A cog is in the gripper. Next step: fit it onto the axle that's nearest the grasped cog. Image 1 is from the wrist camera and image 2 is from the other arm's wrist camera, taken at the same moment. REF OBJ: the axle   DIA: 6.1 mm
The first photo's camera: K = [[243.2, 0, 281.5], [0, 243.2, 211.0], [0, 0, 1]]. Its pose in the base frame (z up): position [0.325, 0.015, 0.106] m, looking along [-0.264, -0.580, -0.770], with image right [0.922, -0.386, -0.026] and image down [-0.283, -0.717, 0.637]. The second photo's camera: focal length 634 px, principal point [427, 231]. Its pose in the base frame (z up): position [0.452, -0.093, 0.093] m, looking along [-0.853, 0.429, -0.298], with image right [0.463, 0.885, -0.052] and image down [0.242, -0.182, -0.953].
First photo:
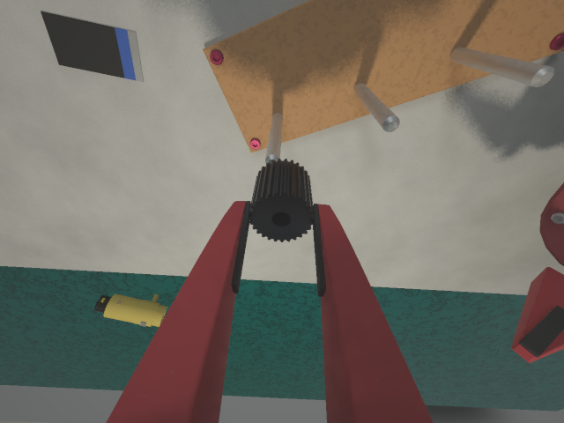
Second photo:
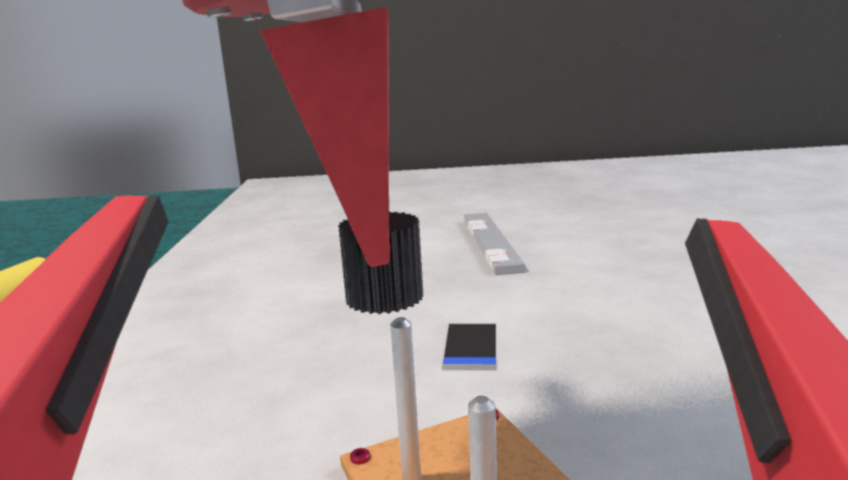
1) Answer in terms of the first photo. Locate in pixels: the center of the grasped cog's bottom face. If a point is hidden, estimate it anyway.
[283, 183]

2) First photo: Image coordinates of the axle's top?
[272, 162]

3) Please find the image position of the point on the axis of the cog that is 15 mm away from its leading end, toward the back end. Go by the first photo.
[282, 206]

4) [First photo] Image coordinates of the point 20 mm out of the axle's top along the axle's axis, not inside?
[269, 190]

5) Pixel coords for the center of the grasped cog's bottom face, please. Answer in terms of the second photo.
[384, 298]

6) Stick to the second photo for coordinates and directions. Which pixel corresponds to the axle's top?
[400, 319]

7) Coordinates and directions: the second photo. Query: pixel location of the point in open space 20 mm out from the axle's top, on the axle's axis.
[395, 253]

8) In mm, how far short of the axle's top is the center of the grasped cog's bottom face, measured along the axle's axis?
9.0 mm

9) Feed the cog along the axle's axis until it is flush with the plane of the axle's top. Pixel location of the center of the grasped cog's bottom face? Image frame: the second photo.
[387, 327]

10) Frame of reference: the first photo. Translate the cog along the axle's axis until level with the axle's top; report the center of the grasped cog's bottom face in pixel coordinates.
[283, 171]

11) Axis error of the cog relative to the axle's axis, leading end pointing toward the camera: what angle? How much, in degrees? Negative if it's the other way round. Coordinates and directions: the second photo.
0

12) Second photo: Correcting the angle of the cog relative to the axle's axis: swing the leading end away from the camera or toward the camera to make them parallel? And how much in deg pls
0 deg

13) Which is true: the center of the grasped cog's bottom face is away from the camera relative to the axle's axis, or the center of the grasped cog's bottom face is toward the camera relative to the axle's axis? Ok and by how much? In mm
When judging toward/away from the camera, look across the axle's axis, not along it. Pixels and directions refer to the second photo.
Toward, 4.7 mm

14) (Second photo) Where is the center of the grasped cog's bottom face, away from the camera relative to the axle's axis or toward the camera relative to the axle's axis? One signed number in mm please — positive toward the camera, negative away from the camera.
4.7

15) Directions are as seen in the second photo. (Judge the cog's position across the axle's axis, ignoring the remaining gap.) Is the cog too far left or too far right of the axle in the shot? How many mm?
Left, 3.9 mm

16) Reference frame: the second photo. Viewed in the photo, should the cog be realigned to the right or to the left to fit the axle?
Right
